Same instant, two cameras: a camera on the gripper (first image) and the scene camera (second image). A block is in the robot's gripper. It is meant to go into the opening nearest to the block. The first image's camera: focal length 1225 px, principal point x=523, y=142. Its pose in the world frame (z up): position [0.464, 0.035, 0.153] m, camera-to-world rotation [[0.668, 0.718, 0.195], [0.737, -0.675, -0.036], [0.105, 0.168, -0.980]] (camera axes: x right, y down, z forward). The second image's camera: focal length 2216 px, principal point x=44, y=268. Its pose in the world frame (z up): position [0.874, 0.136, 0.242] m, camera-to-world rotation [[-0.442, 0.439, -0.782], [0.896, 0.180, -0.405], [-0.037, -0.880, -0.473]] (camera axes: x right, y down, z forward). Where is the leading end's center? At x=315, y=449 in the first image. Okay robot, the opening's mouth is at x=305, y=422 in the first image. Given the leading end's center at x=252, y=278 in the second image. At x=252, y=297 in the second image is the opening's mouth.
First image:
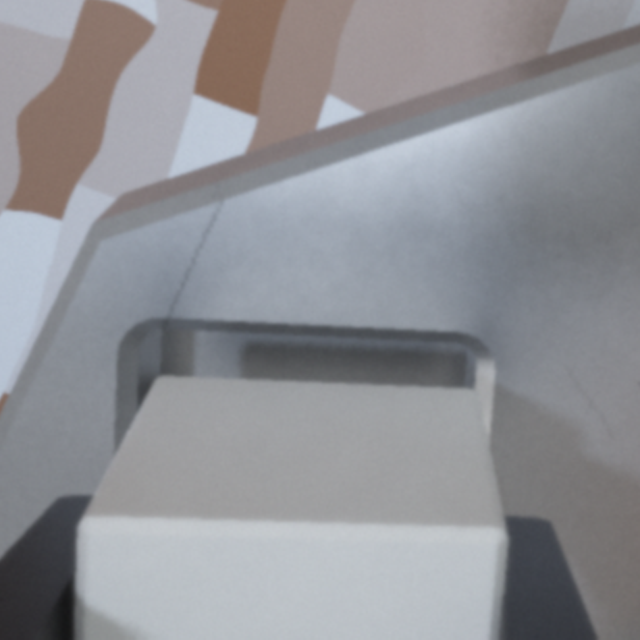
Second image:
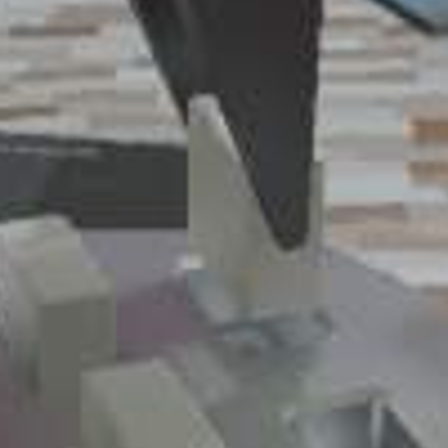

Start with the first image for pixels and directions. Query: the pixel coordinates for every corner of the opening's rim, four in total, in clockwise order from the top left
x=136, y=333, x=479, y=349, x=466, y=507, x=130, y=496
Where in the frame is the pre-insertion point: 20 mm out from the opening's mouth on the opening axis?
x=292, y=501
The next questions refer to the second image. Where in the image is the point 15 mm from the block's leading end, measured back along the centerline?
x=253, y=213
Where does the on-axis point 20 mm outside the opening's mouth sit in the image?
x=253, y=211
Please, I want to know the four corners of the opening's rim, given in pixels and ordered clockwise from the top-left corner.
x=177, y=264, x=262, y=249, x=333, y=332, x=242, y=349
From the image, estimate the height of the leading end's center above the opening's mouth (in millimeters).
5.5 mm
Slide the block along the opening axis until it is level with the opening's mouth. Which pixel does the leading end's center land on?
x=252, y=301
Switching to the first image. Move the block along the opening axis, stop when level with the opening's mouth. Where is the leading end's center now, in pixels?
x=318, y=429
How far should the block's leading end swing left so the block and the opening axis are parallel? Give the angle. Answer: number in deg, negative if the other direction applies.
0
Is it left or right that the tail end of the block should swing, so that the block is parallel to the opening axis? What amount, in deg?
0°
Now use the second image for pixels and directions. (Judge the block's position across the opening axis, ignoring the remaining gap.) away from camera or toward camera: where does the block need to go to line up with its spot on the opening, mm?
away from camera, 1.7 mm
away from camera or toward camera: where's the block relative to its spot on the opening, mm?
toward camera, 1.7 mm
